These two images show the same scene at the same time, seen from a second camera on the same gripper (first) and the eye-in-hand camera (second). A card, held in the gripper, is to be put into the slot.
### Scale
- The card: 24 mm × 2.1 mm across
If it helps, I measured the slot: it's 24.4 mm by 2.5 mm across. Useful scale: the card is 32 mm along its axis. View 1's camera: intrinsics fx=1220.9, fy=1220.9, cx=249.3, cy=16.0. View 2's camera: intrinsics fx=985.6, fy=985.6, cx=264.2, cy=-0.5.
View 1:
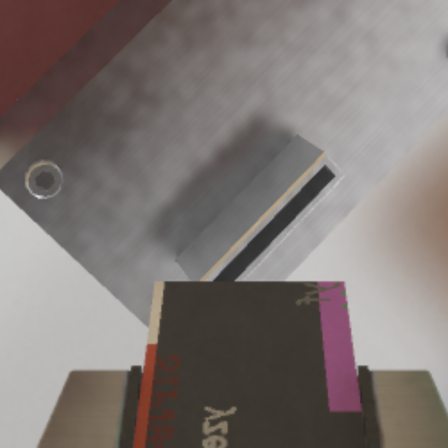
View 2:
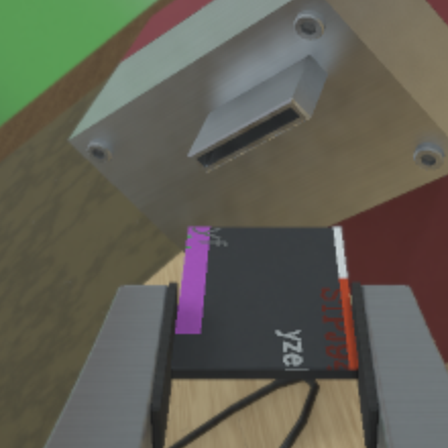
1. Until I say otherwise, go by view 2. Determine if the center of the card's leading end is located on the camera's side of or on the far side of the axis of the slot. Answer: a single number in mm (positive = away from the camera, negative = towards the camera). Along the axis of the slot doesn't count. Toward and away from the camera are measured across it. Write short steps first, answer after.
View 2: leading end at (264, 232), slot at (246, 138)
View 1: leading end at (249, 287), slot at (272, 230)
Let g be the gap along the axis, d the offset away from view 2's camera, and s the offset to the right in view 2
s ≈ 8.9 mm
In view 2 it looks 12.1 mm out along the axis: 0.71 g + 0.71 d - 0.03 s = 12.1
In view 1 it looks 7.3 mm across the axis (down is positive): -0.88 d + 0.47 s = 7.3
Solving: g = 21.0 mm, d = -3.5 mm
So: -3.5
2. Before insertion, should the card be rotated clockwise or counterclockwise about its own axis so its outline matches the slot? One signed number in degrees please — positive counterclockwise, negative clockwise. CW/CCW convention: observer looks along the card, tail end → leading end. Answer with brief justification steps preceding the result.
Across its leading end, its midline runs from (188, 232) to (340, 232)
Matched to the slot, that would run from (208, 274) to (323, 188)
So it's rolled about 41° clockwise
So: 41
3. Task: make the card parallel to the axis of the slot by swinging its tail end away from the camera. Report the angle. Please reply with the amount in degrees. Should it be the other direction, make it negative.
18
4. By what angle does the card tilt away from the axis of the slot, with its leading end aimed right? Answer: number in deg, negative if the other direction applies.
-11
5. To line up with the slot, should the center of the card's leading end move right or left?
left
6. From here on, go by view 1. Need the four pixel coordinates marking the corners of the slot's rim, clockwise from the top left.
(325, 164), (336, 175), (218, 297), (207, 286)
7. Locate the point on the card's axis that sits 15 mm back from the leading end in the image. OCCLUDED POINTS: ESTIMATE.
(249, 360)
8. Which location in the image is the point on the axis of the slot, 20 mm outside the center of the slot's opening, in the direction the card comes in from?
(318, 273)
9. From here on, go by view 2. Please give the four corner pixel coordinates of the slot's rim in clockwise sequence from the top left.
(195, 158), (290, 106), (300, 117), (205, 167)
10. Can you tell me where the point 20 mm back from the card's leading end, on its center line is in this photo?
(264, 313)
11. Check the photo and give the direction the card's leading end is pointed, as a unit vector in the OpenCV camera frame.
[0.00, -0.35, 0.94]
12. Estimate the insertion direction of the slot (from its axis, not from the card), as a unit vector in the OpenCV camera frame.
[0.28, -0.54, 0.80]
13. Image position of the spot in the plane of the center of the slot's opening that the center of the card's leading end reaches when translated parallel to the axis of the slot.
(298, 145)
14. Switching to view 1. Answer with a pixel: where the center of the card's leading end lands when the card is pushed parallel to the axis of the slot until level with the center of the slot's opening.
(208, 240)
